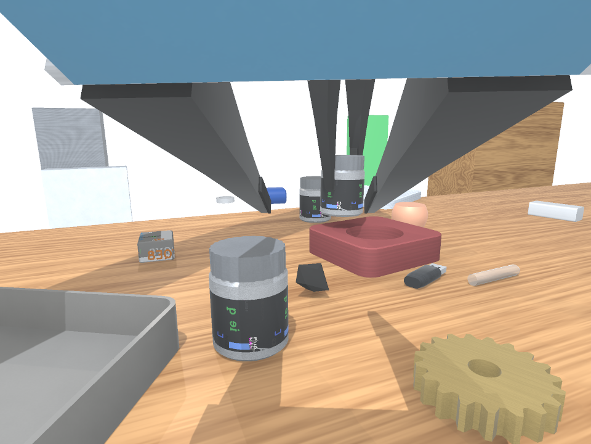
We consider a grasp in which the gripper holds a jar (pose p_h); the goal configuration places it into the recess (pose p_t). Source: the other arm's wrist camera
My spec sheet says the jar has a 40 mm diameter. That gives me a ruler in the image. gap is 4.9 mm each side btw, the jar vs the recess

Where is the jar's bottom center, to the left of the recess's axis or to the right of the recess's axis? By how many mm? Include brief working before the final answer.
Bottom at (341, 213), recess at (374, 231)
Gap along the axis ≈ 11.2 mm
Pushed straight in, it lands at (340, 224)
Its miss has a component of 33.7 px left
Scale that way ≈ 1.11 px/mm
Offset = 33.7 / 1.11 = 30.4 mm
Answer: 30.4 mm left
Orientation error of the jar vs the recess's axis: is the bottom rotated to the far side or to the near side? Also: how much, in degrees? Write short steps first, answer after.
If it were straight, the jar would be seen about 78° from end-on
It's seen about 79° from end-on
Its top leans 79 - 78 = 1° to the far side, so its bottom points to the near side
Answer: 1° to the near side
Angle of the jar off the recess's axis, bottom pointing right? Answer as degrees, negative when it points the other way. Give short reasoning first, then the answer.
Bottom at (341, 213)
50 mm back along its center line: (343, 159)
If it were straight, that would be at (342, 159)
The difference has a component of 1.1 px right
At about 1.1 px/mm, that's 1.1 / 1.1 = 1.0 mm
Its top leans asin(1.0 / 50) = 1° that way, so its bottom points left
Answer: -1
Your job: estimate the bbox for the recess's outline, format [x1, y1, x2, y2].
[345, 225, 403, 239]
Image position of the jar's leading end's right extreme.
(360, 214)
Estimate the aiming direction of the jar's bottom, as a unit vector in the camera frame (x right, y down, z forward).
[-0.02, 0.98, 0.21]
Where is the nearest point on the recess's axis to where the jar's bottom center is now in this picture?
(374, 219)
